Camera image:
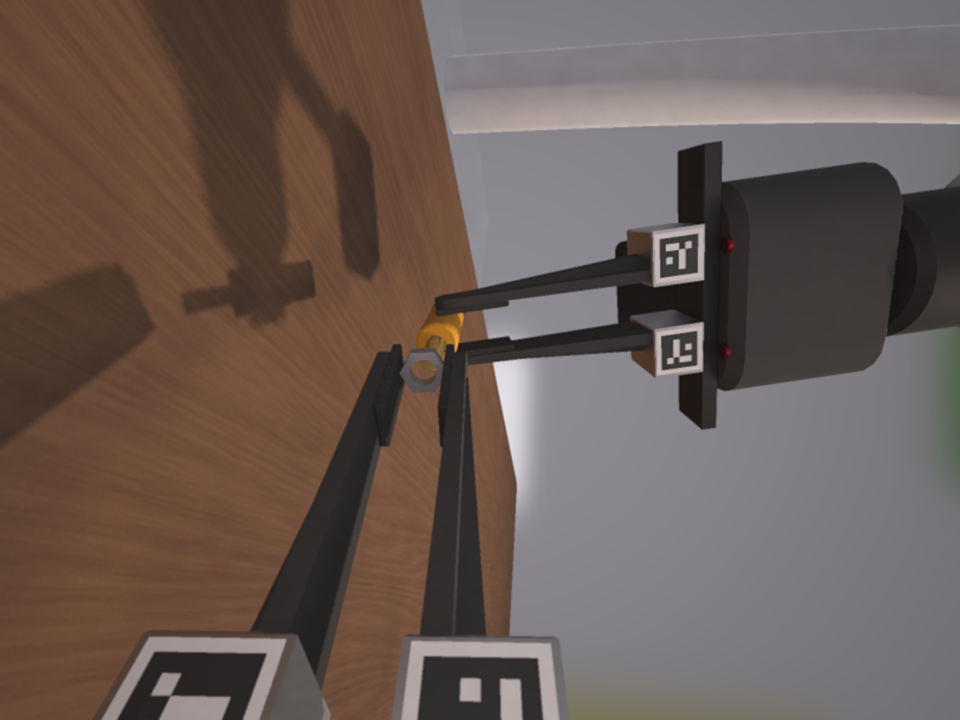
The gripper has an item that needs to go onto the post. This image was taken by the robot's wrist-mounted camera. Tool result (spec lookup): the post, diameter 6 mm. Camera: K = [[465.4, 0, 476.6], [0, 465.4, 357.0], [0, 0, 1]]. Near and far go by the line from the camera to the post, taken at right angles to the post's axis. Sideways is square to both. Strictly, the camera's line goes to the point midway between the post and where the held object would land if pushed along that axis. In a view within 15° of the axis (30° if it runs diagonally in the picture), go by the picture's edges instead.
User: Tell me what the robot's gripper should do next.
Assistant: Swing the item's tail end 2.8° left and 3.8° away from the camera, pivoting on its leading end. Shift the item 0.8 mm right and 1.9 mm away from the camera. Then slide it straight on.
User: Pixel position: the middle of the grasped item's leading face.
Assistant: x=424, y=366
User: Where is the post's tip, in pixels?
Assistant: x=430, y=360
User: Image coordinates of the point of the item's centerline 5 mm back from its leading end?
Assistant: x=423, y=372
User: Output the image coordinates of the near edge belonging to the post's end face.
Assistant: x=433, y=351
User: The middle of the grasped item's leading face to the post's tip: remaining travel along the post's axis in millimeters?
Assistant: 11.6 mm
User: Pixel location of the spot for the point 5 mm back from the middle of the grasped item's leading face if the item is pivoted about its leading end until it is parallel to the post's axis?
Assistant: x=421, y=373
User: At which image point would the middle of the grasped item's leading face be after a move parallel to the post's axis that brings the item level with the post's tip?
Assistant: x=429, y=353
